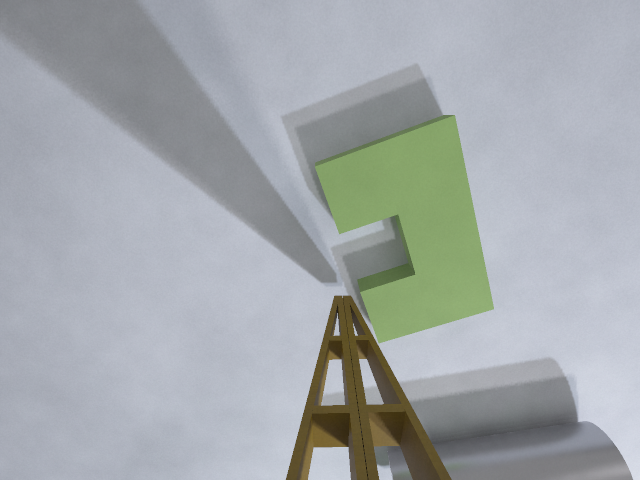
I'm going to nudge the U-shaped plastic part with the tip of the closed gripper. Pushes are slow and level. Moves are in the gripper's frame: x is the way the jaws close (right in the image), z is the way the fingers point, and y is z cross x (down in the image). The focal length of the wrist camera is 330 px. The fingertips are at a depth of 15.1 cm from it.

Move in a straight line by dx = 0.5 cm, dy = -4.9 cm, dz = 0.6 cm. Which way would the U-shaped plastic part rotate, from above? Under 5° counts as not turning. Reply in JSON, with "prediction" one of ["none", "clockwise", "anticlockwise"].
{"prediction": "clockwise"}

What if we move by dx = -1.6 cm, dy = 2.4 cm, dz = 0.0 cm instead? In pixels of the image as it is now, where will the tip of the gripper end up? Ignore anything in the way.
[309, 338]

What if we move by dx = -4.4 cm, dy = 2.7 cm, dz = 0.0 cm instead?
[252, 344]
